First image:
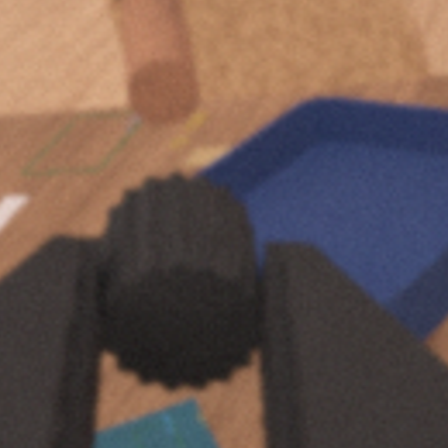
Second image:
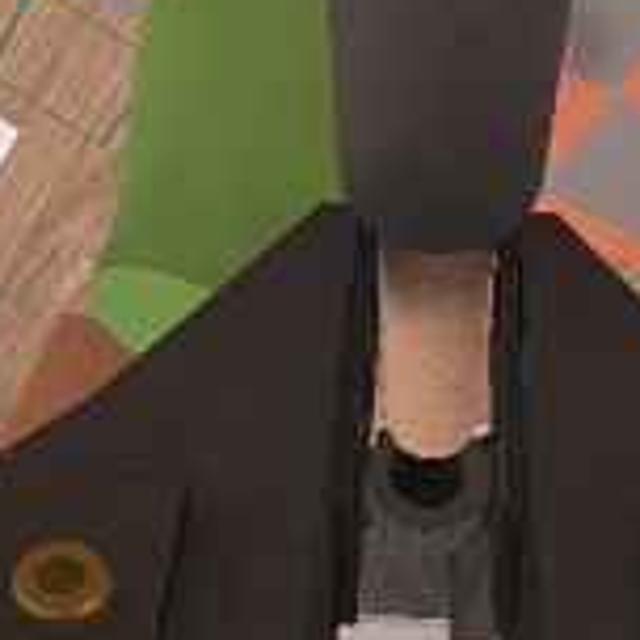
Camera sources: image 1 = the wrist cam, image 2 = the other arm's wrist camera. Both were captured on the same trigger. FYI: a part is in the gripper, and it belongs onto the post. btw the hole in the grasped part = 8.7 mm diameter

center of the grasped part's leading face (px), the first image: (178, 234)
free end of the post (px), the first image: (163, 93)
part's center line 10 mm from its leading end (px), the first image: (181, 297)
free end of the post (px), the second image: (431, 417)
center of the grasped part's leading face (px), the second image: (427, 471)
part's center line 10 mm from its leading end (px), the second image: (422, 494)
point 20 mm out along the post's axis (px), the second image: (429, 484)
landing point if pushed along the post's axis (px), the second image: (430, 385)
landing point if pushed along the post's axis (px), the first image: (162, 120)

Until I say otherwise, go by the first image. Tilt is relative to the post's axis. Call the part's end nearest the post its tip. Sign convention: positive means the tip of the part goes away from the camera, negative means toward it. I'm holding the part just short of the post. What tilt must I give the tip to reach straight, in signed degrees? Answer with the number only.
3

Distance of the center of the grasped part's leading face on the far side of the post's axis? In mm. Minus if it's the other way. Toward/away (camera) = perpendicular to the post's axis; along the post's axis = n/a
+3.3

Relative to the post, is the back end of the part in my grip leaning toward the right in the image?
No

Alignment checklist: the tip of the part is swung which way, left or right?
right

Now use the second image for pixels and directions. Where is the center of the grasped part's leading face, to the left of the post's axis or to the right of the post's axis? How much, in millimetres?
left, 0.2 mm
